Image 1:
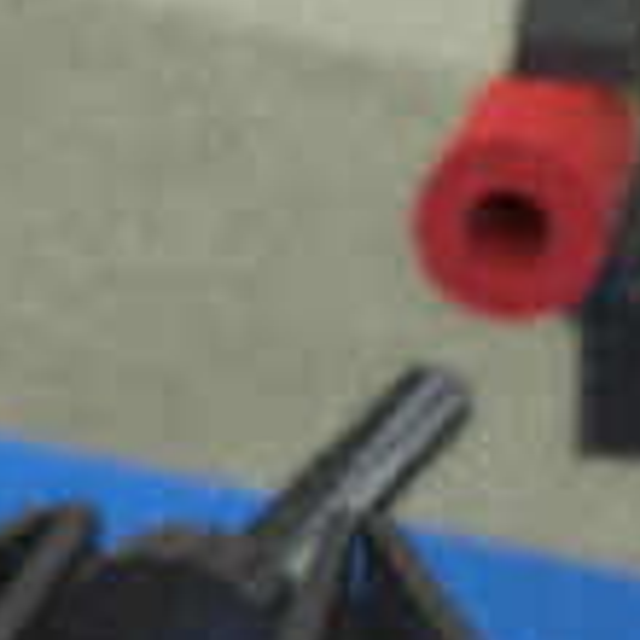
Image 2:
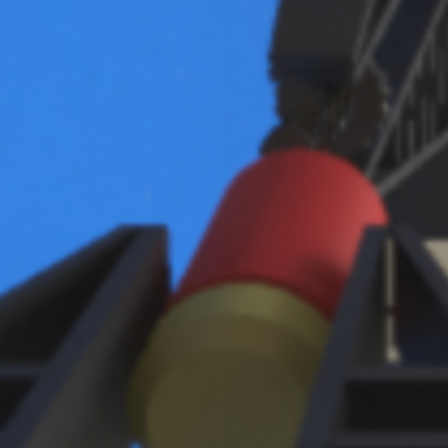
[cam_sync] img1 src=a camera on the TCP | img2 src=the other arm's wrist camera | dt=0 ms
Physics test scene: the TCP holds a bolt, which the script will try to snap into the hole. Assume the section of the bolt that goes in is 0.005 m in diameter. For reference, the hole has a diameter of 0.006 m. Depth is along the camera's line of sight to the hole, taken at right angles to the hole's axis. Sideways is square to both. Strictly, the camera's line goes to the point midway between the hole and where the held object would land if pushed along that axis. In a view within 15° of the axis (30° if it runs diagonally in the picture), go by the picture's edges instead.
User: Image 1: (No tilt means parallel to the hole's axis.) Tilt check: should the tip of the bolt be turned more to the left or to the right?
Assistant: left

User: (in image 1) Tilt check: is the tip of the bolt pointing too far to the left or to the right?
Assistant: right

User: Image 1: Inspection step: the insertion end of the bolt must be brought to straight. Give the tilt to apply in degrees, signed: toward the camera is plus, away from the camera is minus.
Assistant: -4°

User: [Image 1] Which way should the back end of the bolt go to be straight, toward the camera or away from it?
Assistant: Toward the camera, by 4°.

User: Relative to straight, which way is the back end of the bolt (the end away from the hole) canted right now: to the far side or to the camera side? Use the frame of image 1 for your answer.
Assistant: Far side

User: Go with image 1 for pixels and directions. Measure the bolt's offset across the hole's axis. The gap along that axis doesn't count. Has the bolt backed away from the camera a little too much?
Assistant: Yes
